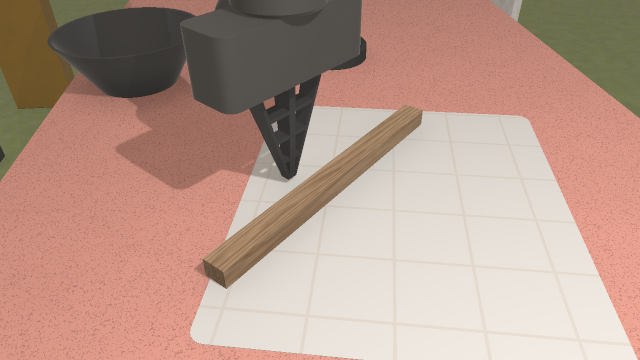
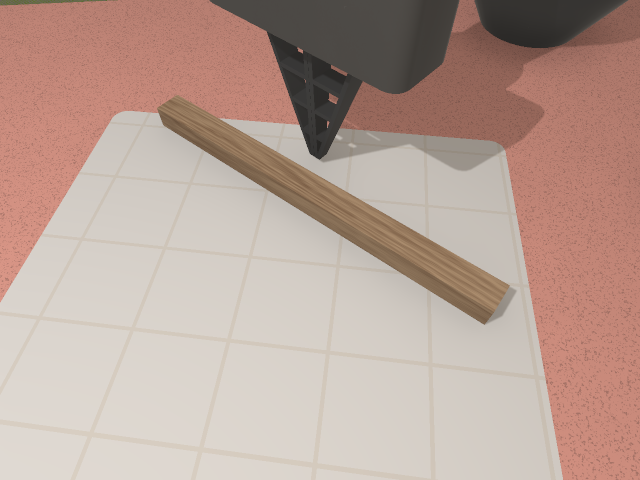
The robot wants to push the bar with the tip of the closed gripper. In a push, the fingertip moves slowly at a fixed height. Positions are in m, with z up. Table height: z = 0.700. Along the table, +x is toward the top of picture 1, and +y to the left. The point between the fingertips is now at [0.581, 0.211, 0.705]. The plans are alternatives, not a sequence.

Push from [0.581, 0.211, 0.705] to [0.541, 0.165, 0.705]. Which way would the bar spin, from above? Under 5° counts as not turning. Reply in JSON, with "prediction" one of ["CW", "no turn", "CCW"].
{"prediction": "CCW"}

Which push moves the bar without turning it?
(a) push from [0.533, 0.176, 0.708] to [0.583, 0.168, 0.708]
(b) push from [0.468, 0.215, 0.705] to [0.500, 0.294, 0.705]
(a)

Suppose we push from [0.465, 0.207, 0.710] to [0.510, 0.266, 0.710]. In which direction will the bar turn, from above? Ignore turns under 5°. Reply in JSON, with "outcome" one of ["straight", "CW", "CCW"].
{"outcome": "CW"}

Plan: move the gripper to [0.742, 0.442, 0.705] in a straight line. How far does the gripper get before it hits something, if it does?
About 0.195 m

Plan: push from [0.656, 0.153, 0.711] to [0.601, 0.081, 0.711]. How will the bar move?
It slides, and turns clockwise by about 25° (seen from above).

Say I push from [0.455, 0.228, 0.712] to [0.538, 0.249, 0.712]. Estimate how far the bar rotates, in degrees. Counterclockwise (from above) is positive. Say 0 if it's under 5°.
-21

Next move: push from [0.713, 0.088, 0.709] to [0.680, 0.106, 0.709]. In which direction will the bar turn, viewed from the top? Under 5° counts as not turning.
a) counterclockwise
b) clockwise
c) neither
c

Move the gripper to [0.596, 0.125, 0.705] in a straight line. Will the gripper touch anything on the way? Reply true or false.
true

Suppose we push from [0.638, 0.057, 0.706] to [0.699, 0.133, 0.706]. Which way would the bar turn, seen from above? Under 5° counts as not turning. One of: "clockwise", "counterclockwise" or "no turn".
counterclockwise

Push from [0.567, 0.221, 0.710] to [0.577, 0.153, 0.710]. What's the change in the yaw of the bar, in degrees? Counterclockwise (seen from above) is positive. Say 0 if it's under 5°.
0

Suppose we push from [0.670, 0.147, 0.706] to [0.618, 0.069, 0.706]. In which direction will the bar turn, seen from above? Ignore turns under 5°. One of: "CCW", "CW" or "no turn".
CW
